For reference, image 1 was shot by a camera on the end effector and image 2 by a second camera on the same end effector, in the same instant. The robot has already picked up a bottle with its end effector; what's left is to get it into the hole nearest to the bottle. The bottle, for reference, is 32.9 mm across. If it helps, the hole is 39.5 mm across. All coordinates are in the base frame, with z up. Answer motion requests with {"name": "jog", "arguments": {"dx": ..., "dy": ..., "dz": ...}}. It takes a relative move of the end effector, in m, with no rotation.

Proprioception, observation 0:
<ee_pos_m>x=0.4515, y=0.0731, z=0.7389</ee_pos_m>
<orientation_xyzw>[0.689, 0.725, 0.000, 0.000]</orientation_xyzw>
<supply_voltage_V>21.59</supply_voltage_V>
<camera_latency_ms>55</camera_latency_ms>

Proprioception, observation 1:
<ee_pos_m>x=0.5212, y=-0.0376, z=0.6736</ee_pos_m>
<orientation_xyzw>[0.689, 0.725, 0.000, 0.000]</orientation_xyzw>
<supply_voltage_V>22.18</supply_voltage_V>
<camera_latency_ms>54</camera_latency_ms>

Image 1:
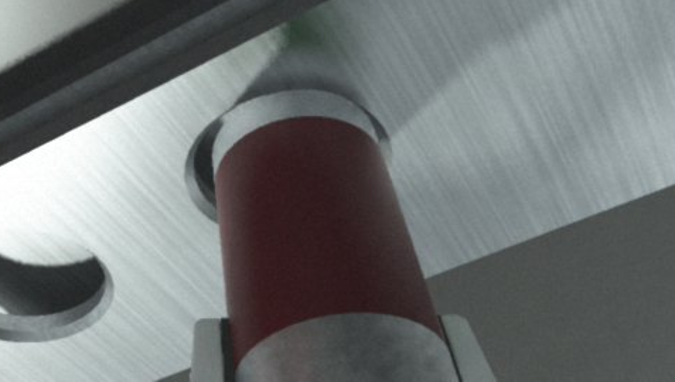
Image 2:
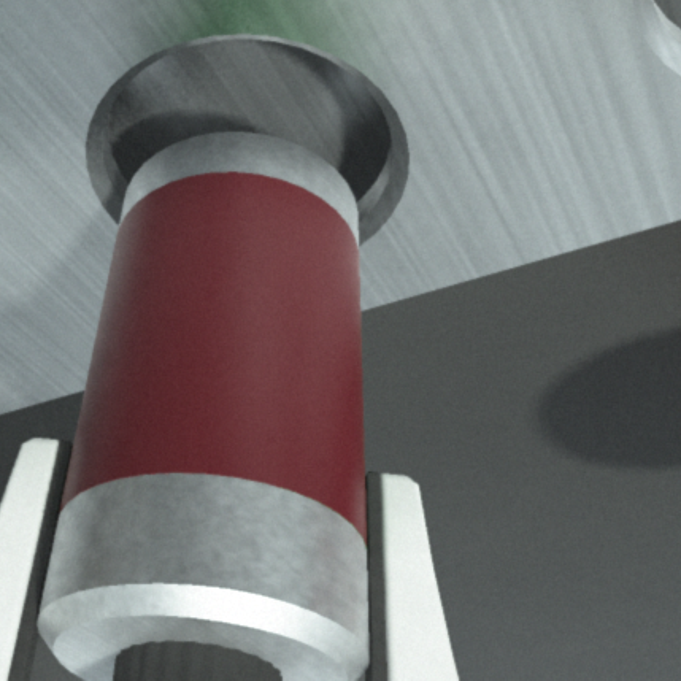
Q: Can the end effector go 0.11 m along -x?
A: {"name": "jog", "arguments": {"dx": -0.1100, "dy": 0.0000, "dz": 0.0000}}

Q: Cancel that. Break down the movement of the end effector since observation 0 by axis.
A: x=0.0697, y=-0.1107, z=-0.0653

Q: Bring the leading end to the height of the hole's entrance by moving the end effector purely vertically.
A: {"name": "jog", "arguments": {"dx": 0.0000, "dy": 0.0000, "dz": -0.0001}}
